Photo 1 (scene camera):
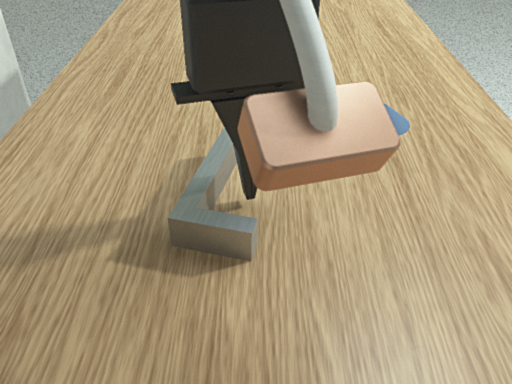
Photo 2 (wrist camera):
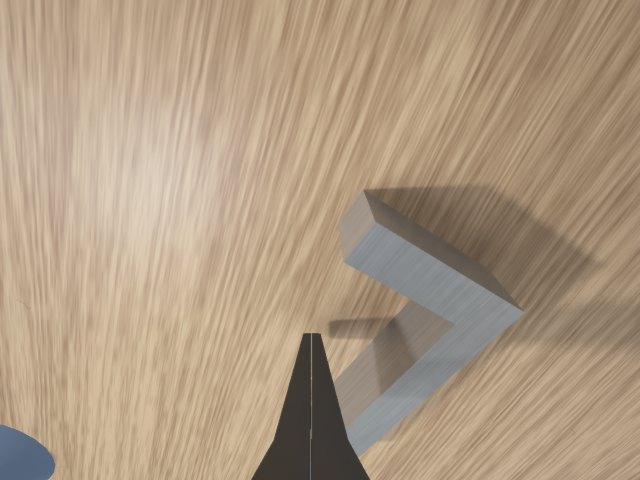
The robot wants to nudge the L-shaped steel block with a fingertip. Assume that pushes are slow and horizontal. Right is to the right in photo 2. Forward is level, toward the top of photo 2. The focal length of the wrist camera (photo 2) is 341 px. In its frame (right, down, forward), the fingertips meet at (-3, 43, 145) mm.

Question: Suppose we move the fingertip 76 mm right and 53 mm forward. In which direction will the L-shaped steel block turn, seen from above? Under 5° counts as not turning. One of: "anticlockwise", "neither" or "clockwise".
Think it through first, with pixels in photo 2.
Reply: The push goes from (311, 340) to (525, 225).
In photo 2, it goes mostly right.
The center of mass is at (384, 357). Projected to the push's height, it's at (381, 344).
The push's line passes above the center of mass.
Pushing right, above the center of mass, turns it clockwise.
Answer: clockwise

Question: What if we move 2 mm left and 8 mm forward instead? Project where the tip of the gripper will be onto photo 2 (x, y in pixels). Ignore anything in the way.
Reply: (307, 325)
